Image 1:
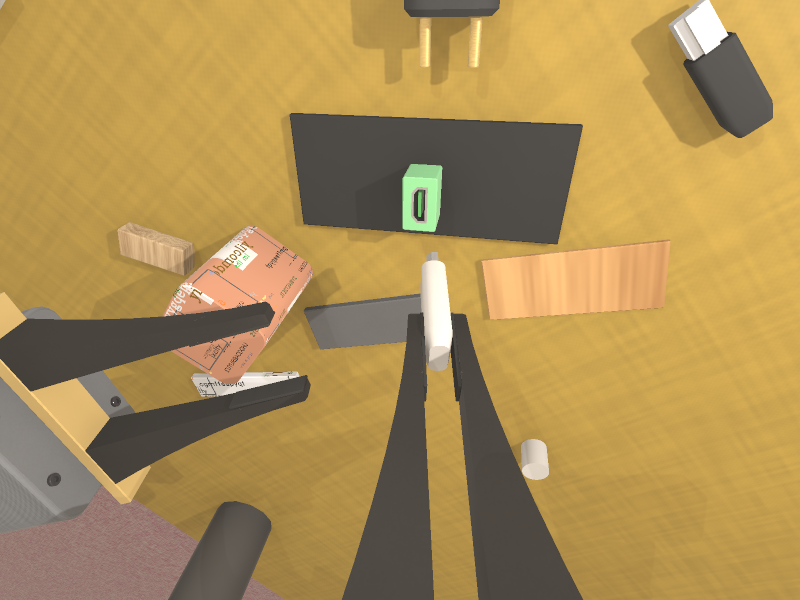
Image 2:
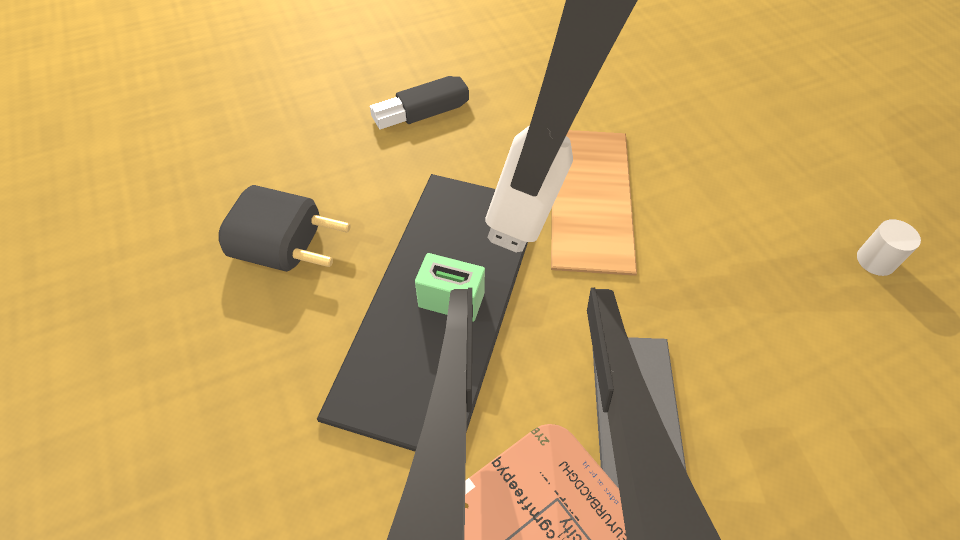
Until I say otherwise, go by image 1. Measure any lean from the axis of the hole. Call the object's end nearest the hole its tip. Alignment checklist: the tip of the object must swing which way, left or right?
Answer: right
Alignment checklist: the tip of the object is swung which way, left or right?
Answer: left
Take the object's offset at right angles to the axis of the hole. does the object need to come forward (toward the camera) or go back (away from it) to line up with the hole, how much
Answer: forward, 17 mm
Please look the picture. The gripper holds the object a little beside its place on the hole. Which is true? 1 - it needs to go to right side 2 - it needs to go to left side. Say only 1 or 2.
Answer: 2
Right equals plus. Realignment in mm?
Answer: -13 mm
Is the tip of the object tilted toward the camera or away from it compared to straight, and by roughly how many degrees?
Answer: Toward the camera, 8°
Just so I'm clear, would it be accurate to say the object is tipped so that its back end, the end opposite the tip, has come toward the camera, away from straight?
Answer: No
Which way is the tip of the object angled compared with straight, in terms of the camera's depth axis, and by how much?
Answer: Toward the camera, 8°
